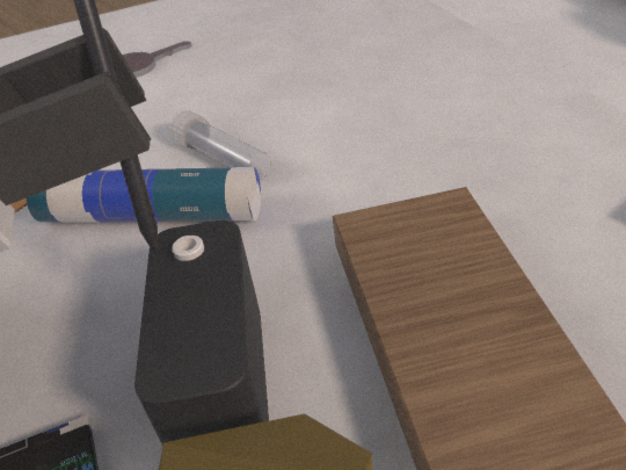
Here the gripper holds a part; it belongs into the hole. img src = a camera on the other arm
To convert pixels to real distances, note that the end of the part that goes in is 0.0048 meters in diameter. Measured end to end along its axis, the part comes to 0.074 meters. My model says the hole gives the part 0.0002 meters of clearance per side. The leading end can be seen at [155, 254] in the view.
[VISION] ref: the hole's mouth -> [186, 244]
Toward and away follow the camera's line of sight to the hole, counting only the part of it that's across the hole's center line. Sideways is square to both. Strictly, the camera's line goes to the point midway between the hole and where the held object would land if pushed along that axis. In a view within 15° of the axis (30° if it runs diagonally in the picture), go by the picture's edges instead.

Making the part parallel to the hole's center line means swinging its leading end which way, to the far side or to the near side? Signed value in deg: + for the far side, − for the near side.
25
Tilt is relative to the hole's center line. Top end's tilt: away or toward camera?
away
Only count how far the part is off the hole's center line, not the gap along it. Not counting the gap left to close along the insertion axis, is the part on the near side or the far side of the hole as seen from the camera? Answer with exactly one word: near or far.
near
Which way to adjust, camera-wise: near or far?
Far.
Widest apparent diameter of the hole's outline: 19 px
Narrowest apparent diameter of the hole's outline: 12 px
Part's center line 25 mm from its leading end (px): [130, 164]
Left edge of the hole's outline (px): [177, 247]
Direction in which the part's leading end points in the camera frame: [0.18, 0.94, 0.30]
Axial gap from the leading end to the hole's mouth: 2.8 mm
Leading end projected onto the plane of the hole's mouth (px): [158, 261]
